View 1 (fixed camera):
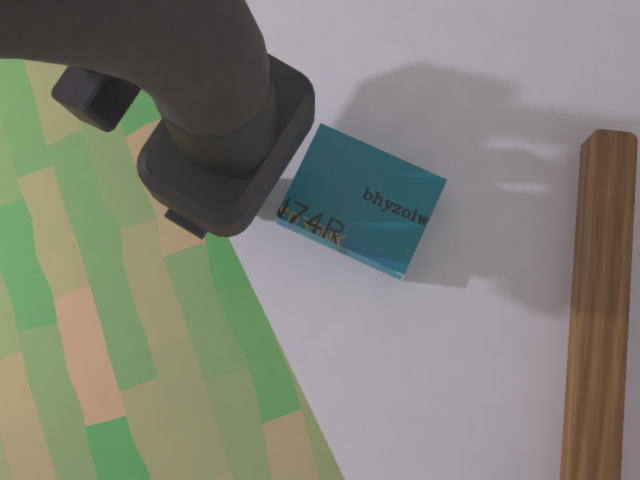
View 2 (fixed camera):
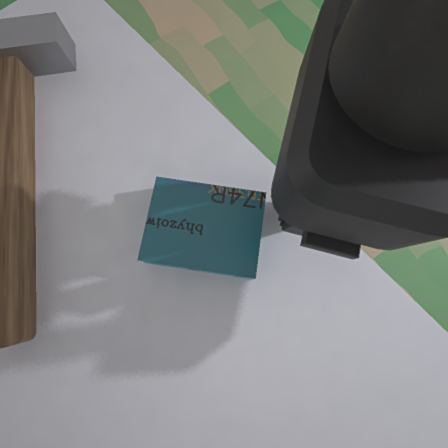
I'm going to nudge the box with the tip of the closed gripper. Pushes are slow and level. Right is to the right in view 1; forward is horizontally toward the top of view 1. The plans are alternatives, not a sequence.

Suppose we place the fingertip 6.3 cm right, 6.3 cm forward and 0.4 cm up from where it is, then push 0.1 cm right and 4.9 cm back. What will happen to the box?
It slides along with almost no turn.

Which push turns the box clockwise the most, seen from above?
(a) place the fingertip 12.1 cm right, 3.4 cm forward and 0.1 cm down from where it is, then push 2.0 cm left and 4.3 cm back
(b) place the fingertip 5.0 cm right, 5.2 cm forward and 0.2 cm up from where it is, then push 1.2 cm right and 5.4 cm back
(a)

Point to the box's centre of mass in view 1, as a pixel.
[360, 202]
